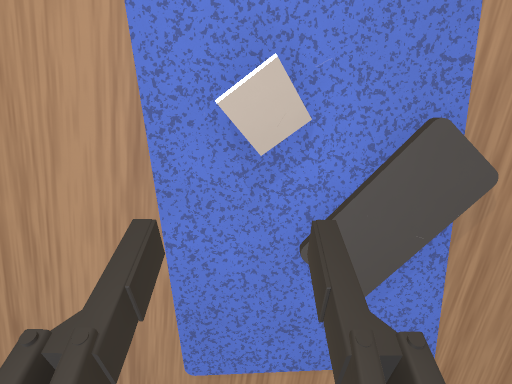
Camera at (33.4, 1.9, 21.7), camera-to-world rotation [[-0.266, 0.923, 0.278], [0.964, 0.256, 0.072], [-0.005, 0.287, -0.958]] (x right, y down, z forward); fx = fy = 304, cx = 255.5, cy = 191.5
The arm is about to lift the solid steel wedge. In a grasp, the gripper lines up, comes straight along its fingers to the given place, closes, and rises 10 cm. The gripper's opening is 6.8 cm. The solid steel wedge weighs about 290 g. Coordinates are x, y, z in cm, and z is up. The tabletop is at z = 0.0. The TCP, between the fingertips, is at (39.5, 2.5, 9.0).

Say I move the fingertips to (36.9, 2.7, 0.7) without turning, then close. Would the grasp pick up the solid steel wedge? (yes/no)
no

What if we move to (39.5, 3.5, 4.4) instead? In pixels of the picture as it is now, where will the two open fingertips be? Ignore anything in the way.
(200, 208) and (312, 209)

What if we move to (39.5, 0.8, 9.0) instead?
(123, 227) and (273, 228)

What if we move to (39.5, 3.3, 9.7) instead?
(173, 248) and (329, 249)

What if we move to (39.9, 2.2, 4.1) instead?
(178, 207) and (288, 208)

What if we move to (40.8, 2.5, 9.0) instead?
(155, 262) and (300, 263)

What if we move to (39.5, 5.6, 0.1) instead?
(238, 196) and (329, 196)

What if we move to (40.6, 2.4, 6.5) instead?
(168, 234) and (292, 235)

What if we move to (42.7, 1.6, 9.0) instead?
(129, 290) and (269, 291)
